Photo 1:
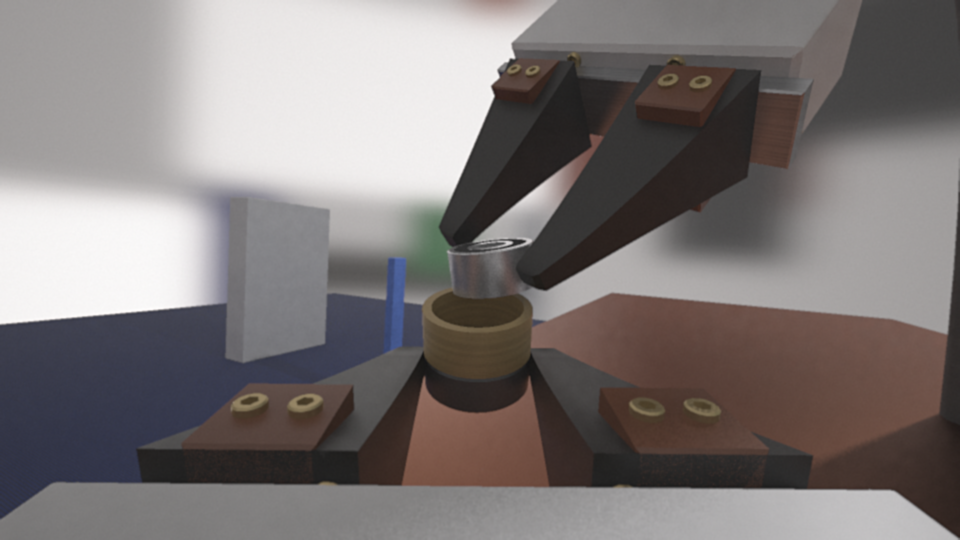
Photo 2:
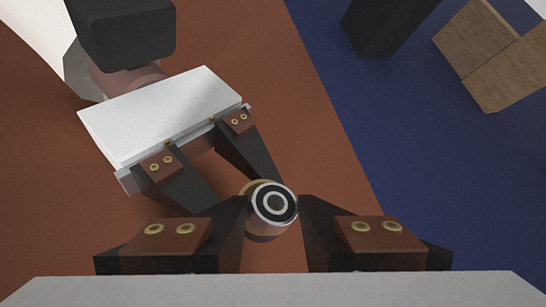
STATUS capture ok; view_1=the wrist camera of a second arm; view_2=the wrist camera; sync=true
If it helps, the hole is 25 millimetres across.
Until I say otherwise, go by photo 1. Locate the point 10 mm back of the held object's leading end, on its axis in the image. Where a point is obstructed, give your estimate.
(490, 251)
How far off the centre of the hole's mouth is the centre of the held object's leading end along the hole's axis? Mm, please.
2.5 mm
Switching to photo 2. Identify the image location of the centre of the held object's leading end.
(268, 213)
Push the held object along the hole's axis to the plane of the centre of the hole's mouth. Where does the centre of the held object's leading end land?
(268, 215)
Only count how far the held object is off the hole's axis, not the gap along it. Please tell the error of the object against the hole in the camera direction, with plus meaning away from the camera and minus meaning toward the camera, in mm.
-8.6 mm
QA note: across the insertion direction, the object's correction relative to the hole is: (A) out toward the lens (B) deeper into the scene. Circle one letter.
B
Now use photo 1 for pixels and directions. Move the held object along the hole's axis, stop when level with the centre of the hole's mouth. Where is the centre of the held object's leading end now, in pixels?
(494, 294)
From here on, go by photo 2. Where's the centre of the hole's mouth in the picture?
(264, 200)
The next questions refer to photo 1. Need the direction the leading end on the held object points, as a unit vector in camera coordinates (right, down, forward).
[0.12, 0.97, 0.20]
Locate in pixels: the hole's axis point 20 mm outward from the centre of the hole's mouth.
(478, 234)
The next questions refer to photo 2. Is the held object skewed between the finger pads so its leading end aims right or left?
left
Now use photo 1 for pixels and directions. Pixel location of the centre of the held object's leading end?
(494, 286)
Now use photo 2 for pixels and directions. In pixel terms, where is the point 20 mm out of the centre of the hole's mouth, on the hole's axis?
(267, 180)
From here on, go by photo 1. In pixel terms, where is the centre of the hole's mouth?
(477, 305)
